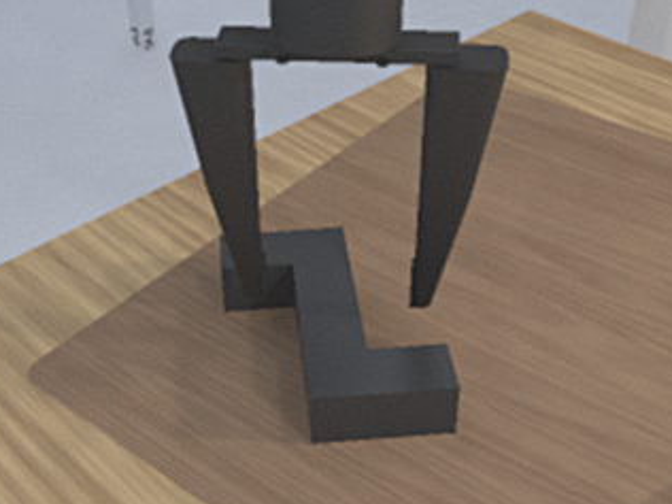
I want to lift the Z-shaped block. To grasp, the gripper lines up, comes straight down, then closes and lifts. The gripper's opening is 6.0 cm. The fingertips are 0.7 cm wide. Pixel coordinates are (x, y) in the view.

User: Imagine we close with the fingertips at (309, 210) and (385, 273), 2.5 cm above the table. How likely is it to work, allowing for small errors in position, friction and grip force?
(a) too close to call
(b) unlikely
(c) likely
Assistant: b
